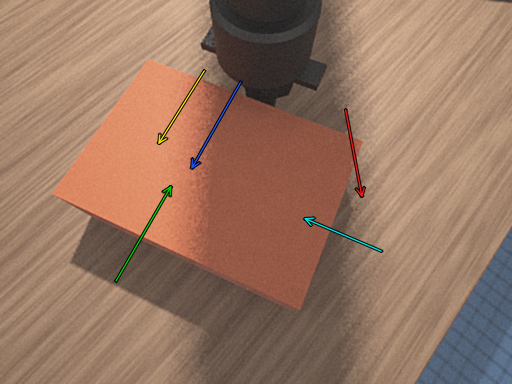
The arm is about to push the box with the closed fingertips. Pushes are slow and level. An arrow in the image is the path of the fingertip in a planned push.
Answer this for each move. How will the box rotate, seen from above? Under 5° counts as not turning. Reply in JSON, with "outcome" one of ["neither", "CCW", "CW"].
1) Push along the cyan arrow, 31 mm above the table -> {"outcome": "neither"}
